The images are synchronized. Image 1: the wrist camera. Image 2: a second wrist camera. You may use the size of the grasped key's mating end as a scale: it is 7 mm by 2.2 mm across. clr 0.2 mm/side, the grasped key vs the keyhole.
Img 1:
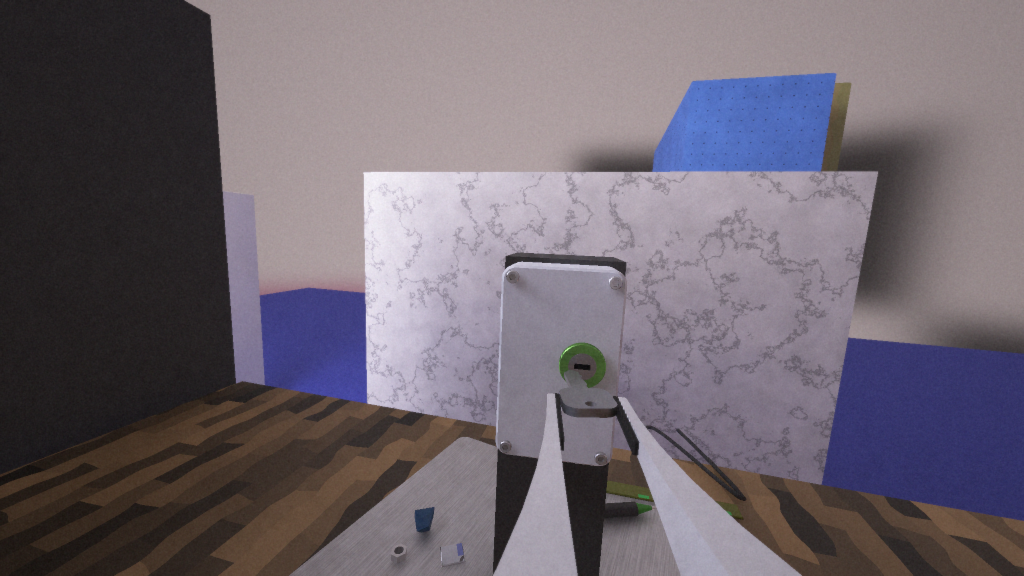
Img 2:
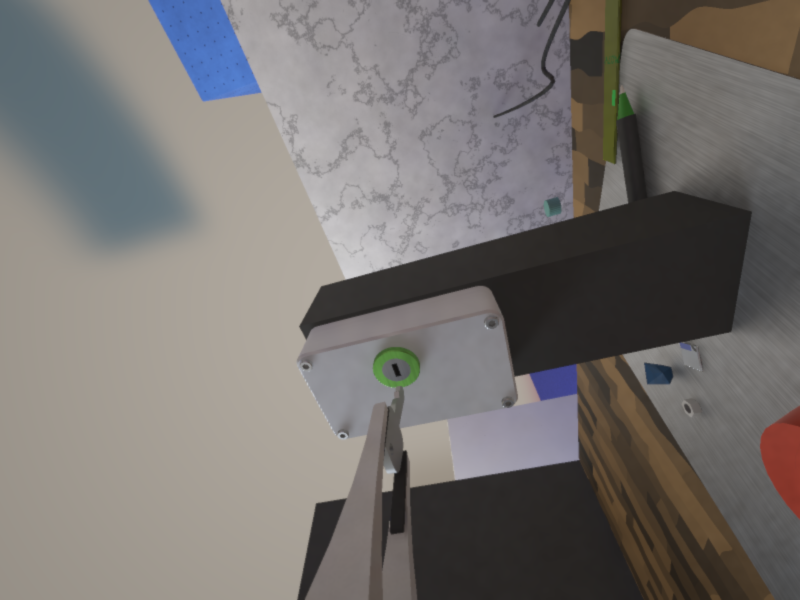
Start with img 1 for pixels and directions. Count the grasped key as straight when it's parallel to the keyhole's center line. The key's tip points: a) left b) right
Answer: a
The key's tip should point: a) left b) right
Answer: b
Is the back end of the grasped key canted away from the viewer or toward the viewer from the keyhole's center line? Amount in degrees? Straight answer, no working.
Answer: toward, 1°
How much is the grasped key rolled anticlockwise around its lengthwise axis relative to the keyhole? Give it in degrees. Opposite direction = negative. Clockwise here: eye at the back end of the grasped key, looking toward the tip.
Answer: 1
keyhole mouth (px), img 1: [582, 366]
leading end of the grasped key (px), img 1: [570, 372]
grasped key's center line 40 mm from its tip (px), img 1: [592, 411]
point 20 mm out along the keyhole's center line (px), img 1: [584, 383]
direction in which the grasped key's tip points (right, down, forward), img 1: [-0.02, -0.10, 1.00]
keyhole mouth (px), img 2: [396, 370]
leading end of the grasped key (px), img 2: [400, 388]
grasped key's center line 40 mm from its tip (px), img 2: [386, 455]
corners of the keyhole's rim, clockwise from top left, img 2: [391, 364], [396, 363], [401, 375], [396, 376]
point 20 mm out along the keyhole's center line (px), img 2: [394, 401]
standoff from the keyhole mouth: 6.8 mm
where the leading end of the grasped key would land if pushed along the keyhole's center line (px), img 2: [401, 378]
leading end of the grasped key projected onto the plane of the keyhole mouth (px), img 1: [570, 367]
